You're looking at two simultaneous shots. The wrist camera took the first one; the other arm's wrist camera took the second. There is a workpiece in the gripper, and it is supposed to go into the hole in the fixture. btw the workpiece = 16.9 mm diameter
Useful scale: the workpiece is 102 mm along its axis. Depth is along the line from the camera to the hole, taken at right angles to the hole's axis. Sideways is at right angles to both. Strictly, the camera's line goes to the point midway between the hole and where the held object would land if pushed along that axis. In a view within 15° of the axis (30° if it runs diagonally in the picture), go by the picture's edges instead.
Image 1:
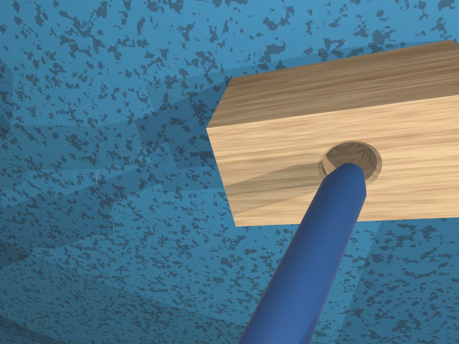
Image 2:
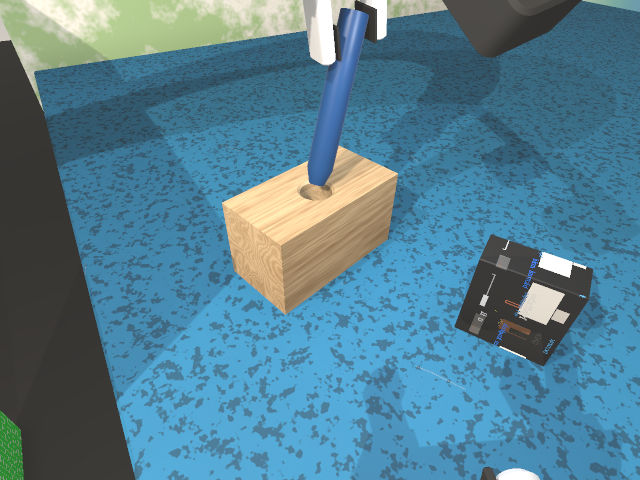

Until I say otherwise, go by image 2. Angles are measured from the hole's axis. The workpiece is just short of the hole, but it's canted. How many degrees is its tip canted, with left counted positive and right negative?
+12°
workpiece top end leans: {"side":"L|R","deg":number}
{"side":"R","deg":12}
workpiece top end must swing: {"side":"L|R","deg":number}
{"side":"L","deg":12}
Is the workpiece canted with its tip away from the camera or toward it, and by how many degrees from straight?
Tip toward the camera, 20°
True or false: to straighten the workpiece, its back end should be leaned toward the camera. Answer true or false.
true
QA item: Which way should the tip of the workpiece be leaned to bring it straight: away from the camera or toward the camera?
The tip should be leaned 20° away from the camera.
